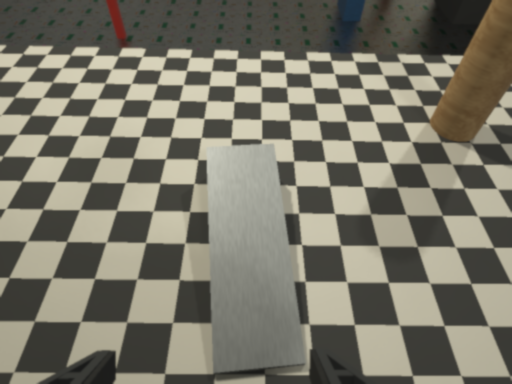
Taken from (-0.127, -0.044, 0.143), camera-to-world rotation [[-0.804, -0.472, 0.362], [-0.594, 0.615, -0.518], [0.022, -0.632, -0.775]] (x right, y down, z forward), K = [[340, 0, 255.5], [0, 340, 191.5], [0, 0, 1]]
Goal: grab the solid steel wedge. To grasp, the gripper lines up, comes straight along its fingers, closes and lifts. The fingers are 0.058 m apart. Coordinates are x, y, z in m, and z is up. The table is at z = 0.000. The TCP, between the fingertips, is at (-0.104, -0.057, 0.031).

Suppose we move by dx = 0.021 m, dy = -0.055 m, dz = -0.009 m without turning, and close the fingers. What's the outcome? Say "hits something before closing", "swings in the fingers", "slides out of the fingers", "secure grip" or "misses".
misses
